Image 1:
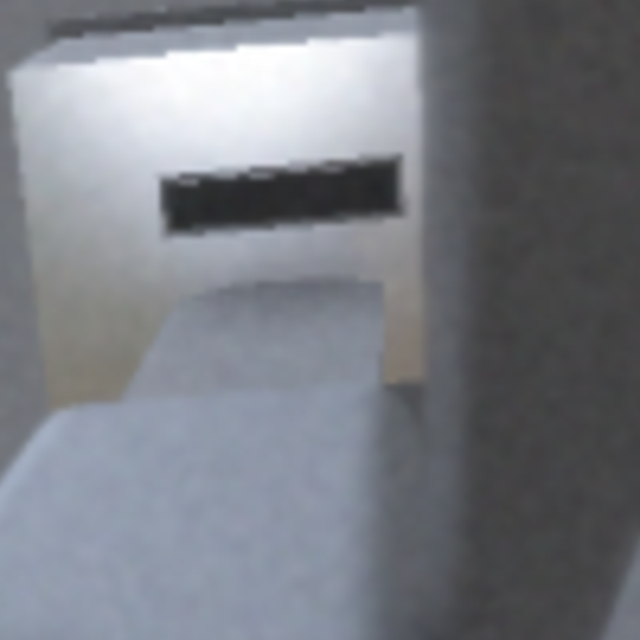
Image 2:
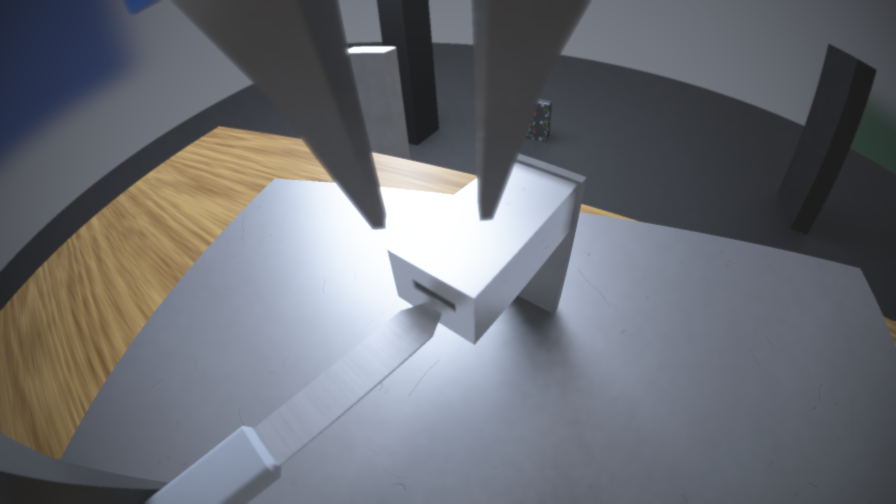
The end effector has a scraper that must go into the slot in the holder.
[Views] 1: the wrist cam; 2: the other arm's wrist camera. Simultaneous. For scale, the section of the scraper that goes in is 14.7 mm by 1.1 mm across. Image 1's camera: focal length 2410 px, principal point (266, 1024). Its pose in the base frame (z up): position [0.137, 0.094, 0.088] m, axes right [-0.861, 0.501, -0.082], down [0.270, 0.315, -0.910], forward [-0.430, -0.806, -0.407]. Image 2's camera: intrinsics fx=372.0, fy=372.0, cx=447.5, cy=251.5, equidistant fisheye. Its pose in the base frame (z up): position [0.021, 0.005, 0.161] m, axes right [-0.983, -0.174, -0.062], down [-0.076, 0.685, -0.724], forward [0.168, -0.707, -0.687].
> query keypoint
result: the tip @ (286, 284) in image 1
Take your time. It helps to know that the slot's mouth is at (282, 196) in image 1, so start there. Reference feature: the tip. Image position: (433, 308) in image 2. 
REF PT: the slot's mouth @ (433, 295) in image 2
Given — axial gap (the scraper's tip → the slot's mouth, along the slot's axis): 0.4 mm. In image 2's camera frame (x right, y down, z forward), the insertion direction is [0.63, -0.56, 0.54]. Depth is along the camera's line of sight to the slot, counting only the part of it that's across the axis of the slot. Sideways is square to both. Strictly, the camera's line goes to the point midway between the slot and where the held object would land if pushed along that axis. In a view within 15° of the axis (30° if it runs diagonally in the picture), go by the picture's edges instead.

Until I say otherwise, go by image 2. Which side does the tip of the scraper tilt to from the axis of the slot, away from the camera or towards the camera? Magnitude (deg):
2.1° towards
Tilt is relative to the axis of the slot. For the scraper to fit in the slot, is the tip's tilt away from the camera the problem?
No
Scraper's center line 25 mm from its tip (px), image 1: (270, 336)
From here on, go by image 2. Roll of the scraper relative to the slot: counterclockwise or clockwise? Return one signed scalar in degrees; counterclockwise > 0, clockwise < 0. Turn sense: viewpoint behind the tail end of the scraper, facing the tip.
0.0
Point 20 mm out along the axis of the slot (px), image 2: (388, 337)
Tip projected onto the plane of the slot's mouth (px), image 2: (434, 307)
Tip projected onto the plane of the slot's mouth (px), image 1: (286, 284)
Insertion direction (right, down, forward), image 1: [-0.02, -0.41, 0.91]
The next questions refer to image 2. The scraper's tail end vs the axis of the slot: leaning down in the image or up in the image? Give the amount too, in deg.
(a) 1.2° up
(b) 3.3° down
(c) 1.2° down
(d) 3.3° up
d
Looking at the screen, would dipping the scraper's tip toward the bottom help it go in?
No
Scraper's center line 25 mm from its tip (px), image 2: (376, 357)
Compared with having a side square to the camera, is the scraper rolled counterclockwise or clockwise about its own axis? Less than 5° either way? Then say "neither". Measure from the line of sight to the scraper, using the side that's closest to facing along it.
Counterclockwise
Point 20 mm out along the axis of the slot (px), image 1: (290, 225)
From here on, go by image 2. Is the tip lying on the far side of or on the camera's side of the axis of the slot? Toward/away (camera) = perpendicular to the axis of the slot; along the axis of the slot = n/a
Far side
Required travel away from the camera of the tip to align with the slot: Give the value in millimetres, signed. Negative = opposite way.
-5
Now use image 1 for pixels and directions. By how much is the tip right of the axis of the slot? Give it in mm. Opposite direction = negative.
0
